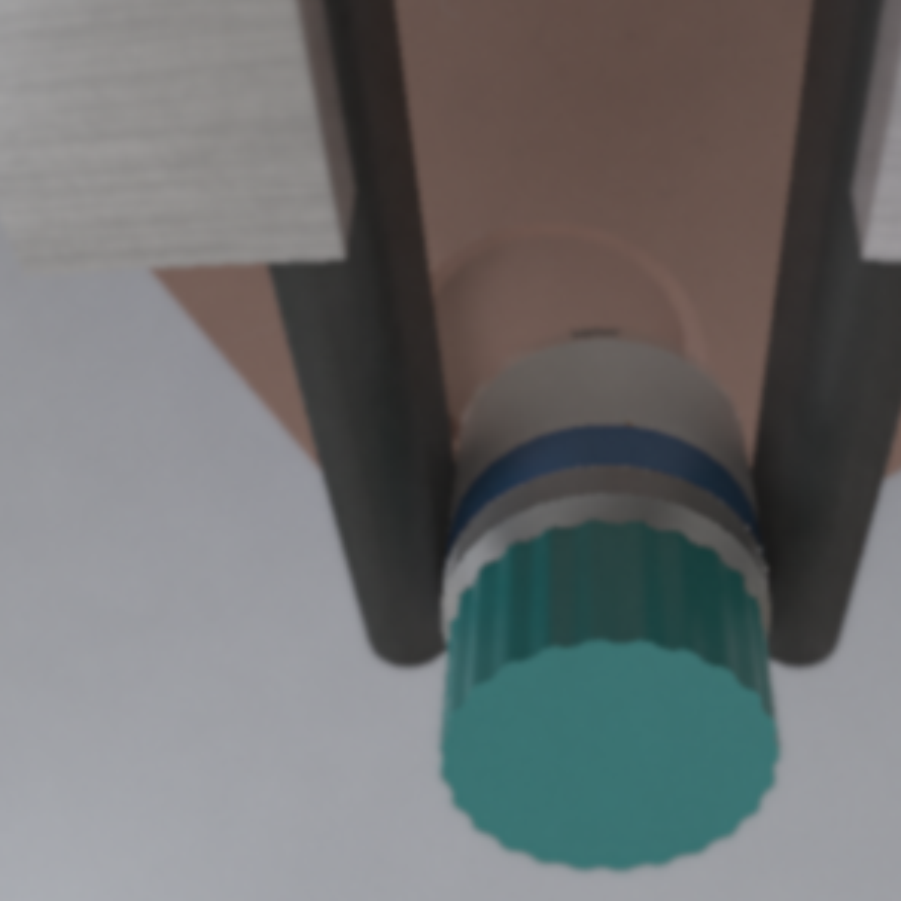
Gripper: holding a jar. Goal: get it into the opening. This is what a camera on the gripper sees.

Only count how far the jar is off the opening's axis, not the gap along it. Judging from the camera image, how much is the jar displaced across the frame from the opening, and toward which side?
5 mm toward the right
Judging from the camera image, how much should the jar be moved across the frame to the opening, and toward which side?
5 mm toward the left
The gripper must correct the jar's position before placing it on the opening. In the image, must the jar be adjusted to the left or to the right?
To the left
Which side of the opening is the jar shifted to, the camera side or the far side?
The camera side, 7 mm.
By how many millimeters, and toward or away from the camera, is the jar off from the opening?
7 mm toward the camera.
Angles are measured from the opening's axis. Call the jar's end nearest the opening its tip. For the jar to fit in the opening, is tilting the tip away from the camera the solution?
Yes
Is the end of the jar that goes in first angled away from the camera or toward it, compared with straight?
toward
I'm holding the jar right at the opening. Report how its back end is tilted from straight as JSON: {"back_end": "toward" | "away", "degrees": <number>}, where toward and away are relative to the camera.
{"back_end": "away", "degrees": 7}
